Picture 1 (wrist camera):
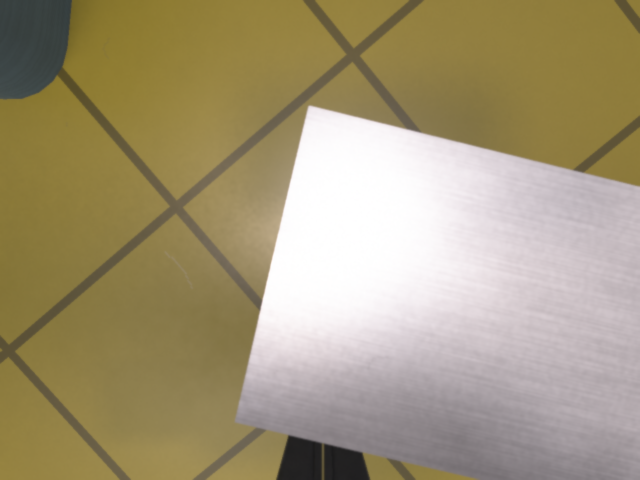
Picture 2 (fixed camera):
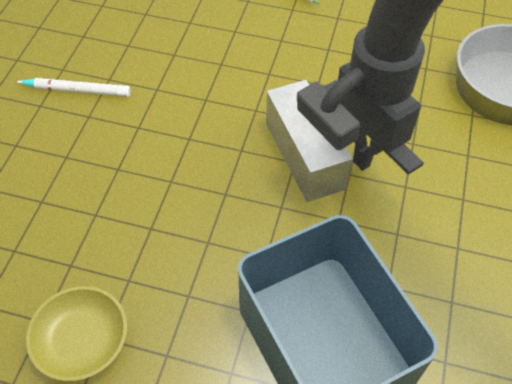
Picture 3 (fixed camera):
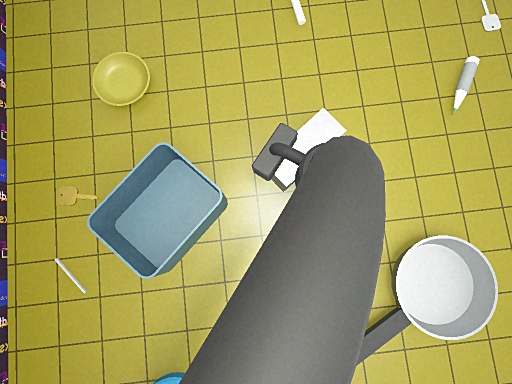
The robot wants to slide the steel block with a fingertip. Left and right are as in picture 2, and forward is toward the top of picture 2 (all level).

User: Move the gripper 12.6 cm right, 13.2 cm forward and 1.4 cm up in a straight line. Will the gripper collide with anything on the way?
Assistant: Yes
